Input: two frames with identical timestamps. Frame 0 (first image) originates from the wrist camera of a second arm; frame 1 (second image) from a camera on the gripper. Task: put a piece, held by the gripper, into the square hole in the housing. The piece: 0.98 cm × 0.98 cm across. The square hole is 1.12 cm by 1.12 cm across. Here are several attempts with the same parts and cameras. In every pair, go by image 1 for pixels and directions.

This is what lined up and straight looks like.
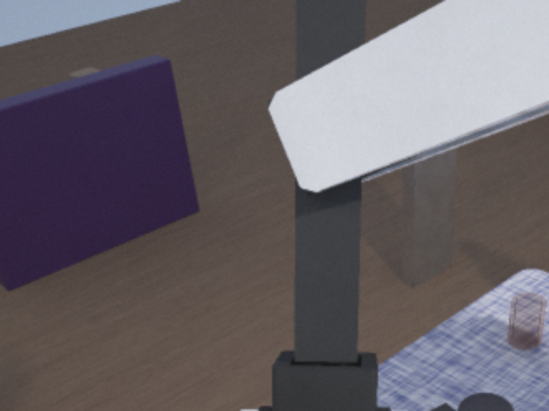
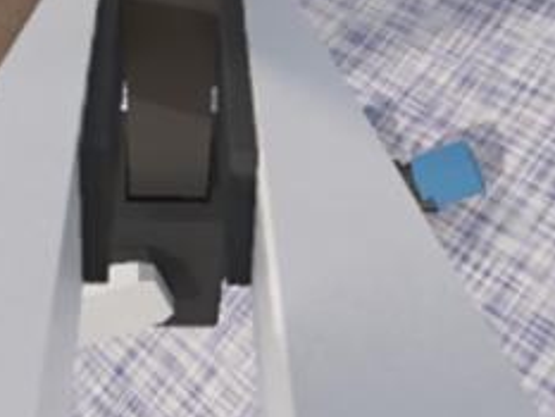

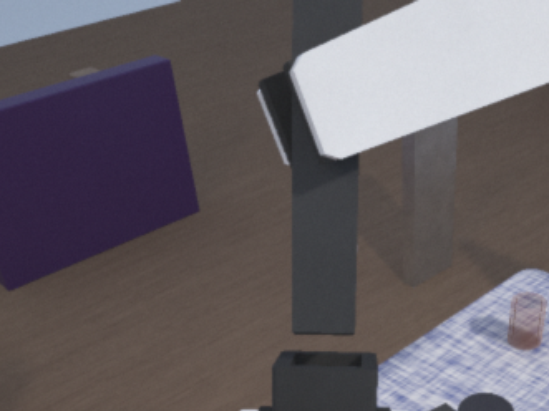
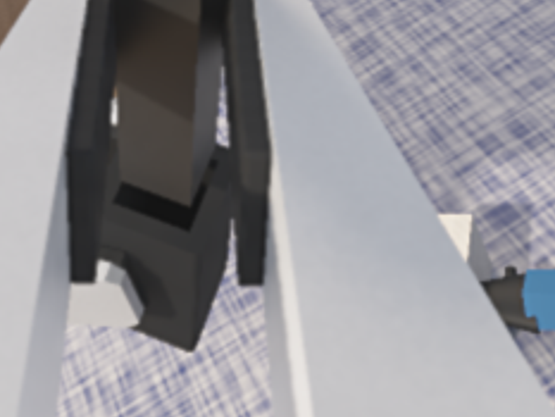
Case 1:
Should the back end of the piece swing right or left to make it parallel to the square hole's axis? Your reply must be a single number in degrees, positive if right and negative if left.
0.1

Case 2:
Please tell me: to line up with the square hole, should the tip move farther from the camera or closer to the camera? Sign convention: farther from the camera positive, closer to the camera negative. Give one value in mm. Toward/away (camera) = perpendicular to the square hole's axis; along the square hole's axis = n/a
-0.2

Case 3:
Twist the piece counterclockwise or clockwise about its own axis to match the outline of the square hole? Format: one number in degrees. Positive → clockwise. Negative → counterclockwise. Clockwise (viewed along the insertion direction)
0.0

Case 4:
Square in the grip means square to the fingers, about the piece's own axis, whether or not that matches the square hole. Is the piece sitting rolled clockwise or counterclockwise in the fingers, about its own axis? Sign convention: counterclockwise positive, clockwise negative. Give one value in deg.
-21.1
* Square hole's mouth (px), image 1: (327, 359)
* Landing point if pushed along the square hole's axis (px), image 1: (324, 359)

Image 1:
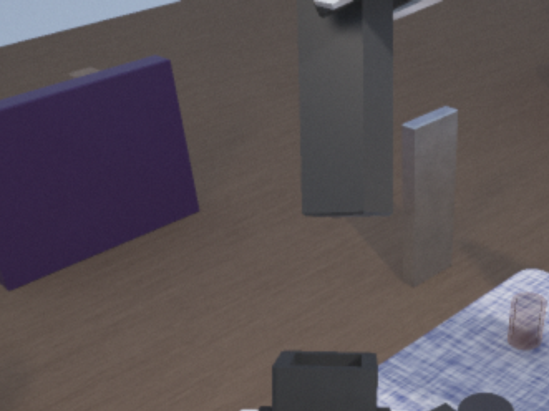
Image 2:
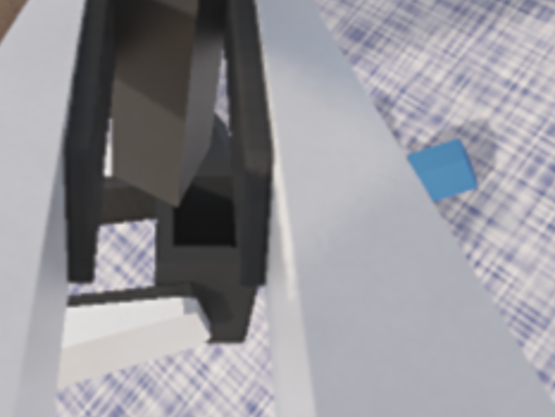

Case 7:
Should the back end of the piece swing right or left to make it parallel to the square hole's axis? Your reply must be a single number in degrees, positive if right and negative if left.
1.8

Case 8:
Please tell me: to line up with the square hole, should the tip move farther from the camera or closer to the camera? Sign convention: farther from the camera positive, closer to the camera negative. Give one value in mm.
7.7

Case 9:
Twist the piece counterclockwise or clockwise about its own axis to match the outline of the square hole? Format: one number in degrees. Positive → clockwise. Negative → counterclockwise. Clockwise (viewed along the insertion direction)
-26.2
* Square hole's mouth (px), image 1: (327, 359)
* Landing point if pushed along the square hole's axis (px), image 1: (345, 368)

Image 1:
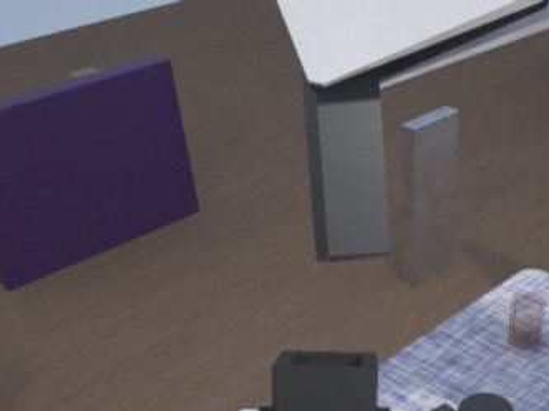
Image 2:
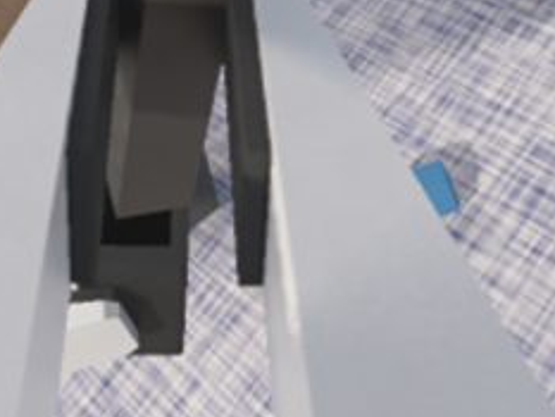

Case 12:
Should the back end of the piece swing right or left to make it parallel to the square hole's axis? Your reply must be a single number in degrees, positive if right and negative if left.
5.5

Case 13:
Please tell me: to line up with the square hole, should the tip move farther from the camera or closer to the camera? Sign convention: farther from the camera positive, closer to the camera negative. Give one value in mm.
-2.0

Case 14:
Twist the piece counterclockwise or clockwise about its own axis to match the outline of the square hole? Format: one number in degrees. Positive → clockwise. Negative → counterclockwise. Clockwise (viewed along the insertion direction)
14.7

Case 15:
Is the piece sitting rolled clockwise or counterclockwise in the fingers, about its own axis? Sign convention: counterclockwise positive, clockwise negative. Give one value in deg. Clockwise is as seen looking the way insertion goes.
14.9
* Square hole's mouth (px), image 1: (327, 359)
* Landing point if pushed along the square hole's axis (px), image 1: (350, 358)
